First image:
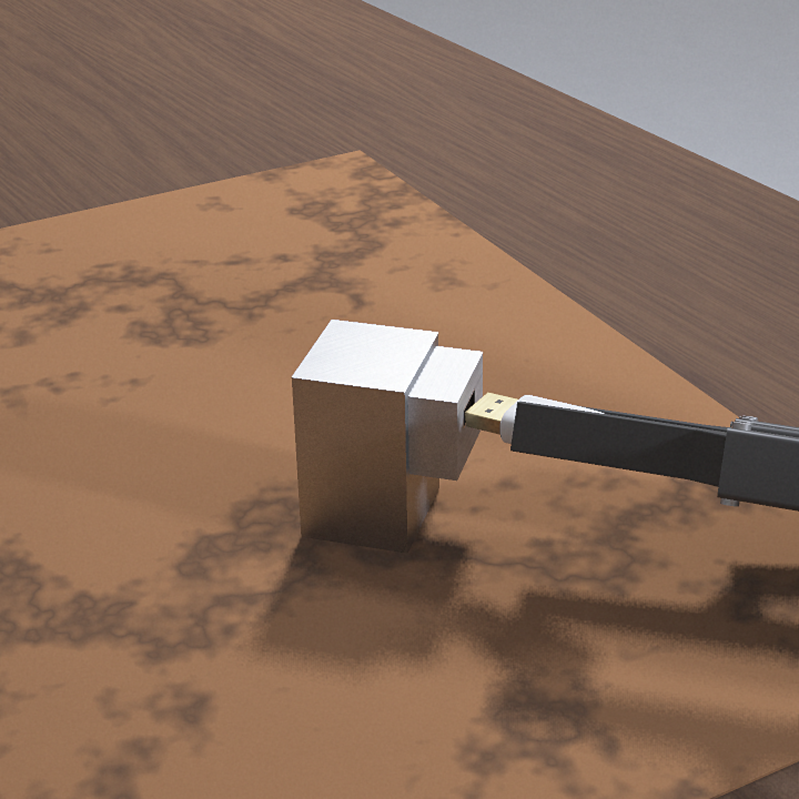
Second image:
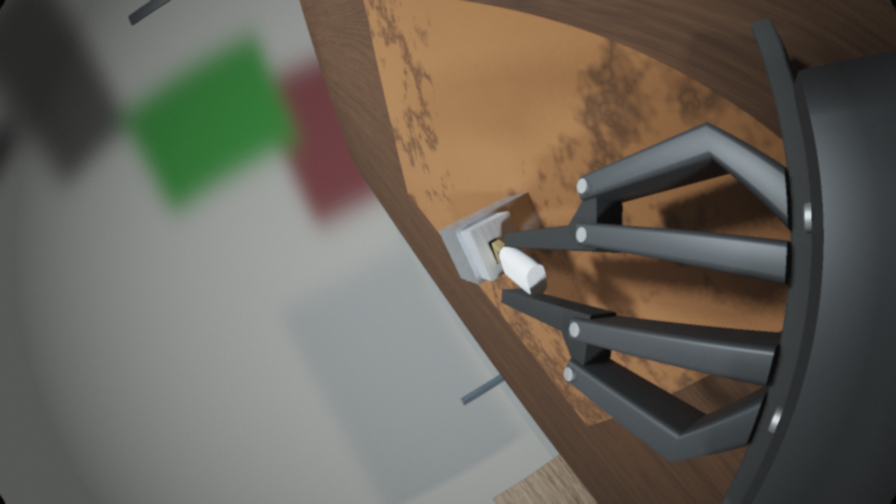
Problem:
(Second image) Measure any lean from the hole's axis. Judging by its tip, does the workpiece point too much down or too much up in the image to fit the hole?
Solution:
up
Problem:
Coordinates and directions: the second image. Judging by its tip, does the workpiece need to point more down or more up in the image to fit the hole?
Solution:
down
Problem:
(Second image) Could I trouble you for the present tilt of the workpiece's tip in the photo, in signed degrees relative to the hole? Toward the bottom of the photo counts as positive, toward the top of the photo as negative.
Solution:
-18.1°
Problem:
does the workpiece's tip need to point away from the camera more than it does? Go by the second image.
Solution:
yes
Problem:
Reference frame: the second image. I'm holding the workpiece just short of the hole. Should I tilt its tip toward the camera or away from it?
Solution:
Away from the camera.
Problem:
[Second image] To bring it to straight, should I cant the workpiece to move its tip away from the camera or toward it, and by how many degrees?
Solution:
Tip away from the camera, 5.5°
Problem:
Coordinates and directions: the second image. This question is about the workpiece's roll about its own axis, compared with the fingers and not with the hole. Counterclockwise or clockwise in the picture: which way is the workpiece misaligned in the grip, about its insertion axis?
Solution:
counterclockwise
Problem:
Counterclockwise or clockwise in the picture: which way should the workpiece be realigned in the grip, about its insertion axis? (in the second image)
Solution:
clockwise
